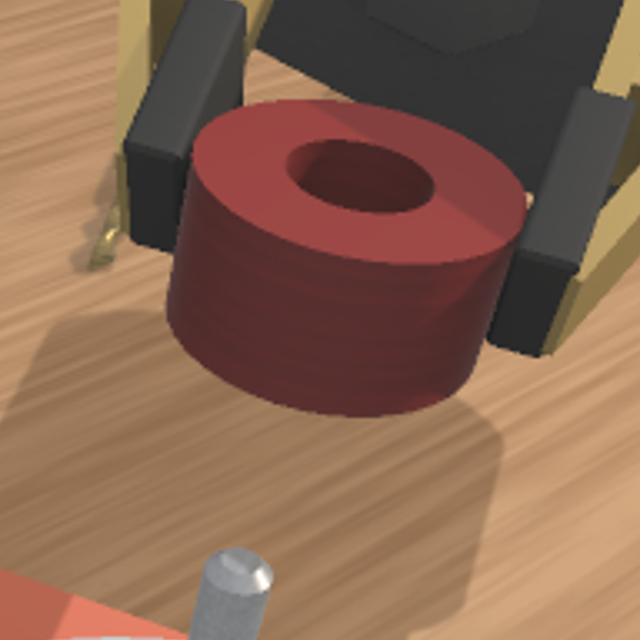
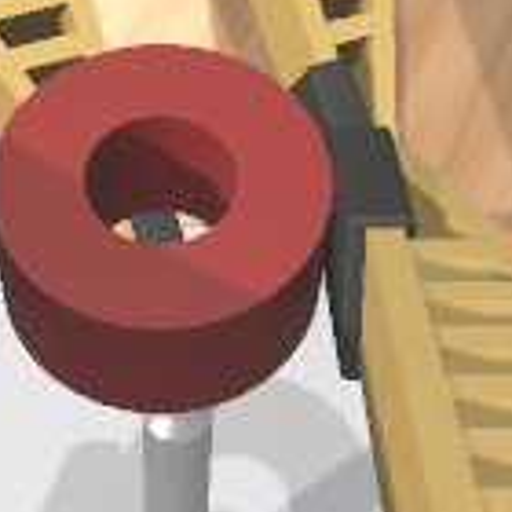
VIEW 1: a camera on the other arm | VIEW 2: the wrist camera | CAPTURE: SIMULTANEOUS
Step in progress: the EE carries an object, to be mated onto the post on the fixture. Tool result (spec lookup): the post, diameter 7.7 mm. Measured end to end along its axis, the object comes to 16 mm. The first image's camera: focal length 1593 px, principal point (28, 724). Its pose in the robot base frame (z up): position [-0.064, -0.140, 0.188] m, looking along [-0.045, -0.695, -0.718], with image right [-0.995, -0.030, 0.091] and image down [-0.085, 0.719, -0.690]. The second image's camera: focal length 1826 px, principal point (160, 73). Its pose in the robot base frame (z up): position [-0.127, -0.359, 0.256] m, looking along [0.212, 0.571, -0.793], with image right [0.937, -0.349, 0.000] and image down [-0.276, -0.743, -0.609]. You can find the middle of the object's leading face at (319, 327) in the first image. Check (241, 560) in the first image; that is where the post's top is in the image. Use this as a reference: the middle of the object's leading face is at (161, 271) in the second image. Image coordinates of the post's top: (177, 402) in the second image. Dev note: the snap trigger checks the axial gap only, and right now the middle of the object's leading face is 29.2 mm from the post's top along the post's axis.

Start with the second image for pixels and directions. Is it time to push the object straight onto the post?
Yes. It's lined up and straight, so push it straight on.
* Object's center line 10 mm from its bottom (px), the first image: (344, 232)
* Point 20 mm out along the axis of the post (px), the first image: (278, 408)
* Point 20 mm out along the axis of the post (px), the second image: (179, 308)
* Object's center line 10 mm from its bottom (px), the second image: (160, 213)
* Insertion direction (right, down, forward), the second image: [0.00, 0.61, 0.79]
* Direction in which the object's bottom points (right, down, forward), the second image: [0.01, 0.61, 0.79]
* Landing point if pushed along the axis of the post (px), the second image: (161, 413)
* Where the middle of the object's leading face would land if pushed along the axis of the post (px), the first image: (260, 558)
